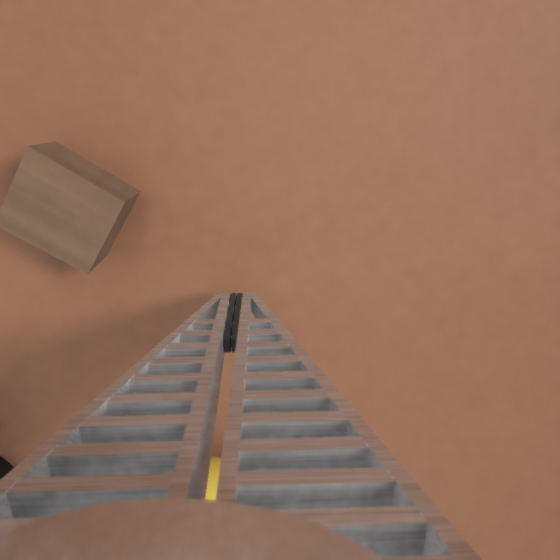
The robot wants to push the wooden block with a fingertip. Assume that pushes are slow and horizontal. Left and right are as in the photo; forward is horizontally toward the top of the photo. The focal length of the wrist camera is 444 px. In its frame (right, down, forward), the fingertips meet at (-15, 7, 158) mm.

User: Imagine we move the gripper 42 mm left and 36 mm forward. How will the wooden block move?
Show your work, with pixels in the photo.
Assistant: The push goes from (236, 298) to (103, 199).
In the photo, it goes mostly left.
The center of mass is at (71, 207).
The push's line passes above the center of mass.
Pushing left, above the center of mass, turns it counterclockwise.
Answer: It slides, and turns counterclockwise by about 25° (seen from above).
